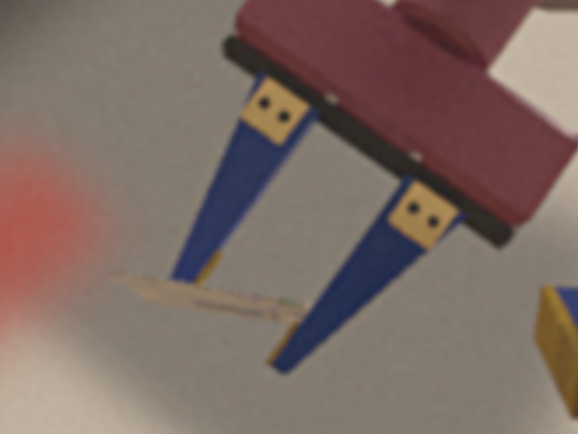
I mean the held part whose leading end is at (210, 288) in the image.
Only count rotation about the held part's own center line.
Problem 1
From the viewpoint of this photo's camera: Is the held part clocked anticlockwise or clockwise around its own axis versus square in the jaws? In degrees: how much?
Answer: 26° anticlockwise
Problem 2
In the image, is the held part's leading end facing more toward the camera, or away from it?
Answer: Toward
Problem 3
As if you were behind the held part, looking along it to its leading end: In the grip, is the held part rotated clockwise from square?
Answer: Yes
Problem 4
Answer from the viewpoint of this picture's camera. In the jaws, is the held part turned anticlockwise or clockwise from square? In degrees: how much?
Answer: 26° anticlockwise
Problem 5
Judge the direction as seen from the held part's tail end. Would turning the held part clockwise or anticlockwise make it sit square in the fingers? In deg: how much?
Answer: 26° anticlockwise
